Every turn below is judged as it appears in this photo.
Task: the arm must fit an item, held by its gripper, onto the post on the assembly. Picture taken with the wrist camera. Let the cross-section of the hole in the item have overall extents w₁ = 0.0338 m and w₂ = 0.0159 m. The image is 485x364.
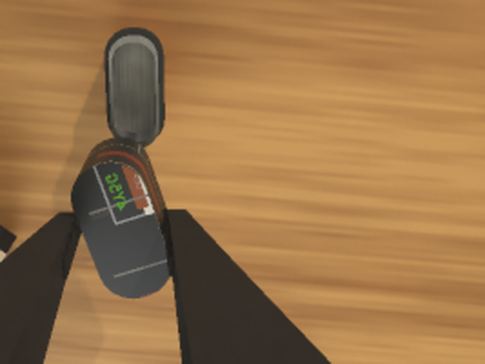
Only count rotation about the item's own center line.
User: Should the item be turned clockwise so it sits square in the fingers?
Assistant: Yes
